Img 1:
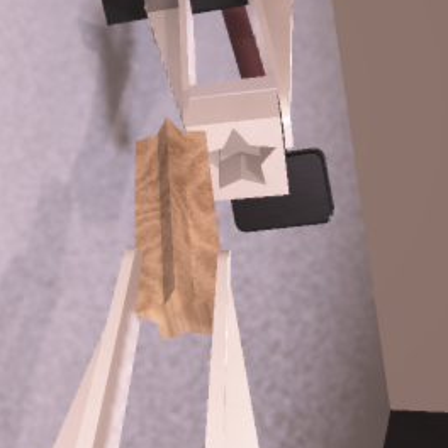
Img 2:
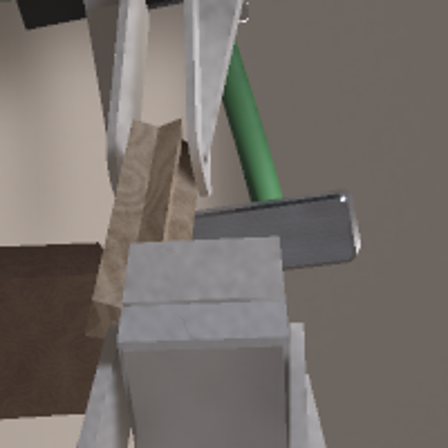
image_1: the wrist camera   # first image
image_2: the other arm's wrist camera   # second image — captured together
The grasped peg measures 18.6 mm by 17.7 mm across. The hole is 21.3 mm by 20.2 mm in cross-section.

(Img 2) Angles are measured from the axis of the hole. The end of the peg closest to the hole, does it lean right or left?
It leans left.
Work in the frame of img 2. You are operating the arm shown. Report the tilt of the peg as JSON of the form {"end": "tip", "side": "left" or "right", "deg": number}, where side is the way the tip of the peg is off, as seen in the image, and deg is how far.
{"end": "tip", "side": "left", "deg": 3}
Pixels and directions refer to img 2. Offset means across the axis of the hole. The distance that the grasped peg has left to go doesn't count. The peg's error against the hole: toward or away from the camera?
Away
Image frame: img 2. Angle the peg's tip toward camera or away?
toward
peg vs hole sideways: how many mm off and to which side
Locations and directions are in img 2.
14.2 mm, left
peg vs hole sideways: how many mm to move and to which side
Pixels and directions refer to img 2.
14.2 mm, right
